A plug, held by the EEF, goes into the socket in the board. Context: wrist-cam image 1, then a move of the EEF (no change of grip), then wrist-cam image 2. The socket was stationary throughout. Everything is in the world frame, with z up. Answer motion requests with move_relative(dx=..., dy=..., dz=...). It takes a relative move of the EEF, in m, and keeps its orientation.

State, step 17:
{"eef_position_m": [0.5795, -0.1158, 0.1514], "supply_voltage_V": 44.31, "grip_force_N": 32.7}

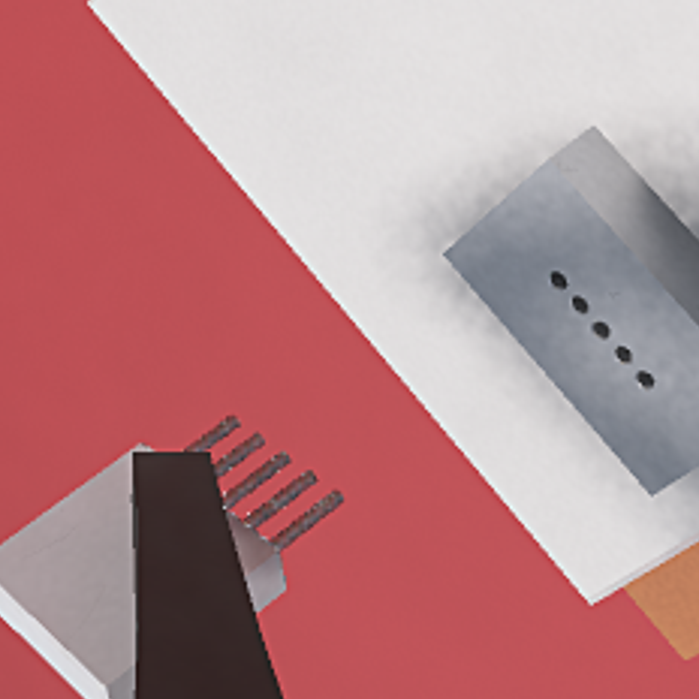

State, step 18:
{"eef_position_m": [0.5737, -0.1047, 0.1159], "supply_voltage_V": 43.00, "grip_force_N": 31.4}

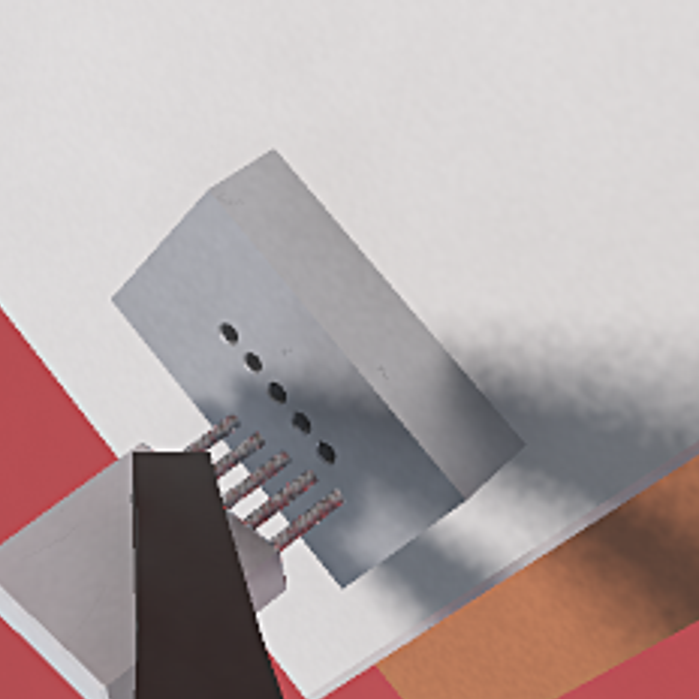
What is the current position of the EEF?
[0.5737, -0.1047, 0.1159]
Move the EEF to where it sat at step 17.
move_relative(dx=0.0058, dy=-0.0111, dz=0.0355)
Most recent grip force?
31.4 N
